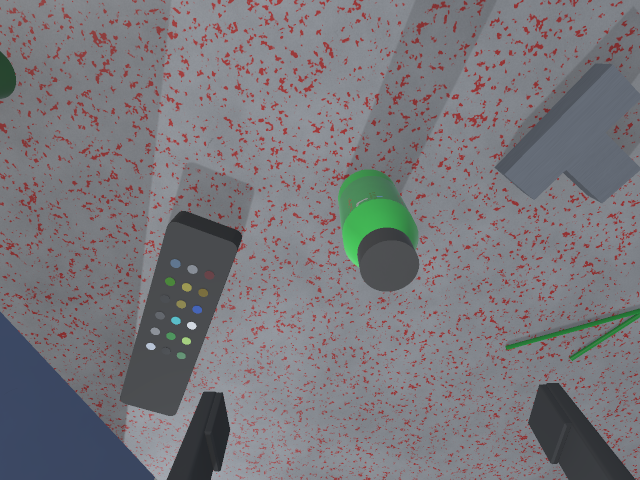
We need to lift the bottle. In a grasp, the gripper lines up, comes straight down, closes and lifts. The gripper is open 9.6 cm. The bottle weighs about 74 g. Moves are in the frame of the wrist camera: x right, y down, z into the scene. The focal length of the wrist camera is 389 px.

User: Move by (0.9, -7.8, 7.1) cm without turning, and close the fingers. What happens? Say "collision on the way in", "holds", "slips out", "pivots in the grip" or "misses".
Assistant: misses

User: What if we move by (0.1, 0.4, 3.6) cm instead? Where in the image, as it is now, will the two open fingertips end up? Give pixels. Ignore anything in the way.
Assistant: (251, 380) and (487, 374)

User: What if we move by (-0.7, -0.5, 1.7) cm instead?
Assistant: (219, 375) and (488, 368)

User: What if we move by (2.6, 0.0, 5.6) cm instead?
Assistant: (313, 357) and (523, 352)

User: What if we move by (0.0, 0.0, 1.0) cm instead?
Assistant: (234, 397) and (516, 390)

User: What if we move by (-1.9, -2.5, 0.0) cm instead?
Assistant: (167, 332) and (472, 324)

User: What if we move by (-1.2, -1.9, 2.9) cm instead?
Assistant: (214, 329) and (460, 322)

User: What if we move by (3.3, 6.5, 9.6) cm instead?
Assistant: (325, 450) and (497, 446)

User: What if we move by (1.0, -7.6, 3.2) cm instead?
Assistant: (272, 185) and (514, 178)
